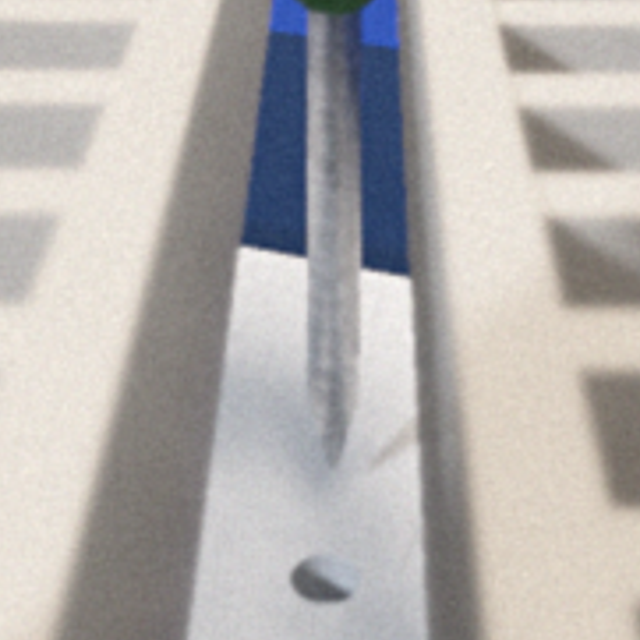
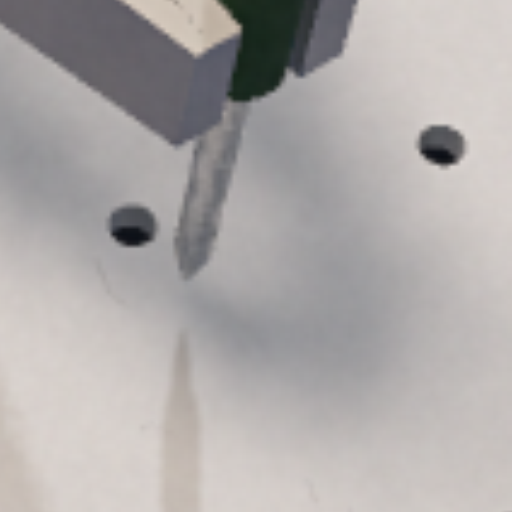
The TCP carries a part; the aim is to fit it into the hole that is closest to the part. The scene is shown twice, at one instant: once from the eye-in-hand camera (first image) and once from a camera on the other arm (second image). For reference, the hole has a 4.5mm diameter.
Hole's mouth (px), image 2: [132, 225]
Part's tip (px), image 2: [186, 278]
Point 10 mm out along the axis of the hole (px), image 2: [140, 167]
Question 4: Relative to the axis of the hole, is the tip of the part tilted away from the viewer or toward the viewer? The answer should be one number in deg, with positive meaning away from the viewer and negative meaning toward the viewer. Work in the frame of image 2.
0
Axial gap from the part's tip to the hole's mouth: 2.2 mm
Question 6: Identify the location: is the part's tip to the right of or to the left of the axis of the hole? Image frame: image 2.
Right
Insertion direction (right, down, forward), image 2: [-0.01, 0.55, 0.84]
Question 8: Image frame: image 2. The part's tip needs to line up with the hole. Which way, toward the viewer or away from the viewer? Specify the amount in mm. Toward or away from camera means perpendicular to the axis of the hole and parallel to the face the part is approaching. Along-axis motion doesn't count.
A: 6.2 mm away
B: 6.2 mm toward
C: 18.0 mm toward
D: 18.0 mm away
A
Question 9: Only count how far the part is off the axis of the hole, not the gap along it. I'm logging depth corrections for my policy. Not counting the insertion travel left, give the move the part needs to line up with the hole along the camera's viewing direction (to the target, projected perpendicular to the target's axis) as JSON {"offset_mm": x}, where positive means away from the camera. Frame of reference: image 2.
{"offset_mm": 6.2}
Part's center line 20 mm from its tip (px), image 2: [213, 160]
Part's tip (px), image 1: [332, 467]
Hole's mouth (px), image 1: [325, 578]
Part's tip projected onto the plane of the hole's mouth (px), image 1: [331, 496]
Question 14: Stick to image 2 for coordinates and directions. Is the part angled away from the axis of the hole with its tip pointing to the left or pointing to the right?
Left
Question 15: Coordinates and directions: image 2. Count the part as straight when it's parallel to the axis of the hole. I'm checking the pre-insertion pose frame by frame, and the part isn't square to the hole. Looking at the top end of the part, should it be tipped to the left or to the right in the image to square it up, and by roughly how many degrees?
To the left, about 2°
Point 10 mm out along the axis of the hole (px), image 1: [329, 442]
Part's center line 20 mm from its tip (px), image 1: [333, 198]
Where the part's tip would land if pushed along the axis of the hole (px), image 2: [184, 291]
